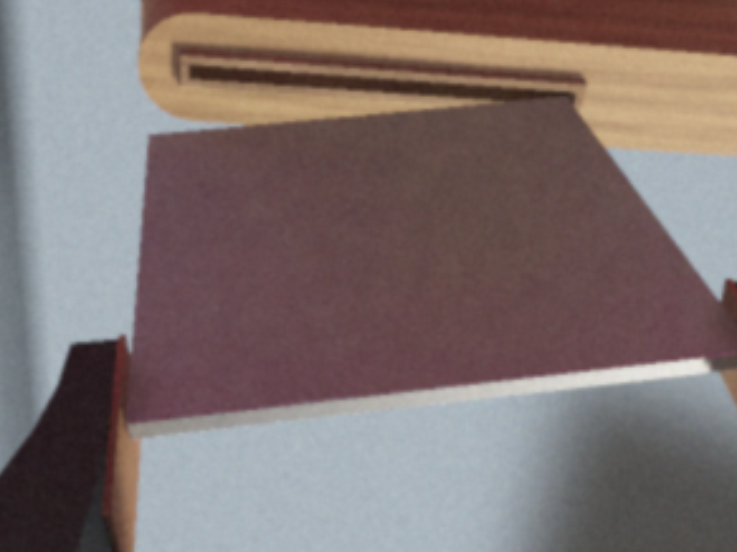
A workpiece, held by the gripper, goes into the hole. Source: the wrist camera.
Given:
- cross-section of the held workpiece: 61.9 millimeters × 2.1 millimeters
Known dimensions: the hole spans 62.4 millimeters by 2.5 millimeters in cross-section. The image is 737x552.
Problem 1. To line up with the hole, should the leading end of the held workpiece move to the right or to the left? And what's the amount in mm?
Right, 5.2 mm
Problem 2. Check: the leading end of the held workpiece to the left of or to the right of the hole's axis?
Left
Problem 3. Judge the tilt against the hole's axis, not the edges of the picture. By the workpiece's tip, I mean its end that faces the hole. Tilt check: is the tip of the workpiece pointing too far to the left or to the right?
left
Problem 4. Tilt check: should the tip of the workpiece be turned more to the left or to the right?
right
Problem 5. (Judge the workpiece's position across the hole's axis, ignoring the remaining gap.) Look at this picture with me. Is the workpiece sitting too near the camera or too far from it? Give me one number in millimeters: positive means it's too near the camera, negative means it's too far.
+3.5 mm
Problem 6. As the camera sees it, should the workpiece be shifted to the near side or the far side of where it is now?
the far side
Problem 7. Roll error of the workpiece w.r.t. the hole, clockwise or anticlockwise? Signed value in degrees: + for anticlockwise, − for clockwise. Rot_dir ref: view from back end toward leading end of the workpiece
9
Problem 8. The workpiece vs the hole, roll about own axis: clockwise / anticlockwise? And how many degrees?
Anticlockwise, 9 deg
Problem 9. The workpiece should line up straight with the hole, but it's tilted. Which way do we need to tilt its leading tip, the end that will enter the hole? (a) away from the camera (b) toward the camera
b
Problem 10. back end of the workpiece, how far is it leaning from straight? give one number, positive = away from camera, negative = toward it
-6°
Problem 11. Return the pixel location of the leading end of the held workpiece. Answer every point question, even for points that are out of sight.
(361, 121)
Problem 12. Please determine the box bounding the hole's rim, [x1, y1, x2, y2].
[189, 64, 575, 106]
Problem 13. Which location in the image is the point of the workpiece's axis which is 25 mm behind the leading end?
(383, 189)
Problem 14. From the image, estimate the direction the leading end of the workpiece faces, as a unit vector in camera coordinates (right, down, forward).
[-0.15, -0.56, 0.82]
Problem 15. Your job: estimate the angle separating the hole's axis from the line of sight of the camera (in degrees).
27 deg
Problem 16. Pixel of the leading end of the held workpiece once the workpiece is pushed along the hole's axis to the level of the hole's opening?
(351, 73)
